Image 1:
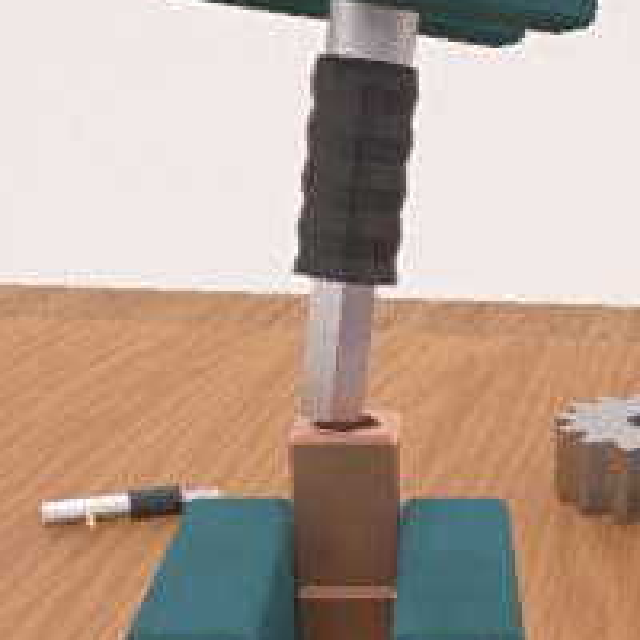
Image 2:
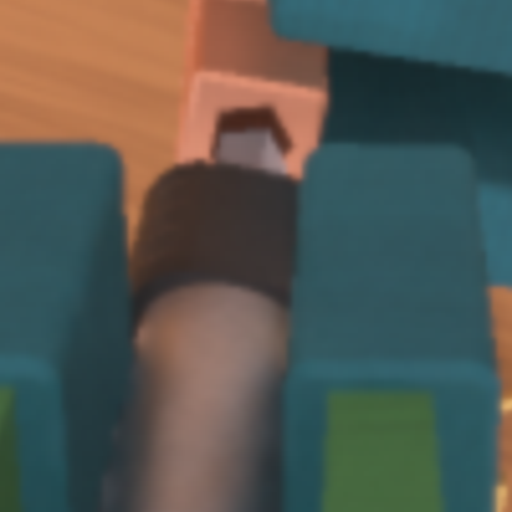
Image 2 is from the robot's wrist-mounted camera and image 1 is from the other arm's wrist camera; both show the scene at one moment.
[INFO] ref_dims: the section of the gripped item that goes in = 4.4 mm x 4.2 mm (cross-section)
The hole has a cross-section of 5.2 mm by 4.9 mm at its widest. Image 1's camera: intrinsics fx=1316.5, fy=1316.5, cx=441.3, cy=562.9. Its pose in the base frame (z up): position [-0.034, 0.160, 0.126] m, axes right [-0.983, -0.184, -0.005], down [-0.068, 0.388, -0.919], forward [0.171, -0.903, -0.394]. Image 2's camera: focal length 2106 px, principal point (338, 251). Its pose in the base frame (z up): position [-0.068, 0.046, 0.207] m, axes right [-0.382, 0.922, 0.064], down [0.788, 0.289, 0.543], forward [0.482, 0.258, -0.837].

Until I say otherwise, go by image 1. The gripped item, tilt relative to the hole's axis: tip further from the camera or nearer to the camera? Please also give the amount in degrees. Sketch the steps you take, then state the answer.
If it were straight, the gripped item would be seen about 76° from end-on
It's seen about 79° from end-on
Its rear end leans 79 - 76 = 3° further from the camera, so its tip points nearer to the camera
=> Nearer, 3 degrees
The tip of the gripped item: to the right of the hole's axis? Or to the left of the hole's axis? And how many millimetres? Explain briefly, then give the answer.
Tip at (330, 417), hole at (346, 422)
Gap along the axis ≈ 0.4 mm
Pushed straight in, it lands at (330, 423)
Its miss has a component of 15.6 px to the left
Scale that way ≈ 13.97 px/mm
Offset = 15.6 / 13.97 = 1.1 mm
=> Left, 1.1 mm
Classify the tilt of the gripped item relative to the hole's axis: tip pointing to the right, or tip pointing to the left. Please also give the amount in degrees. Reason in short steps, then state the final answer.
Tip at (330, 417)
20 mm back along its center line: (362, 125)
If it were straight, that would be at (321, 122)
The difference has a component of 40.4 px to the right
At about 15.02 px/mm, that's 40.4 / 15.02 = 2.7 mm
Its rear end leans asin(2.7 / 20) = 8° that way, so its tip points to the left
=> Left, 8 degrees
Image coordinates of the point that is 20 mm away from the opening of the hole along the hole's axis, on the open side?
(338, 129)
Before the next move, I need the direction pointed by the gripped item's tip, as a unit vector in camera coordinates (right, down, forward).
[-0.13, 0.95, 0.29]
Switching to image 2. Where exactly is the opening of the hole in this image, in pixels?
(250, 140)
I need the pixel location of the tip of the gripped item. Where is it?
(249, 160)
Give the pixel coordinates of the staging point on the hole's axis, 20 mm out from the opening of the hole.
(246, 329)
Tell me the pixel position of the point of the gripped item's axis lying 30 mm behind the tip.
(214, 397)
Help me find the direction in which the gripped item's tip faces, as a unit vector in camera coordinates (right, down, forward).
[0.01, -0.41, 0.91]
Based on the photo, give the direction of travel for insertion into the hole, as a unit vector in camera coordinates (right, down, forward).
[-0.02, -0.53, 0.85]
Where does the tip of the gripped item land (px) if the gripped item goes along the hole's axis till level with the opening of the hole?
(249, 156)
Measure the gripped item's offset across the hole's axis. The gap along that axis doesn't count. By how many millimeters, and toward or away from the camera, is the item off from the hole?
1.1 mm away from the camera.
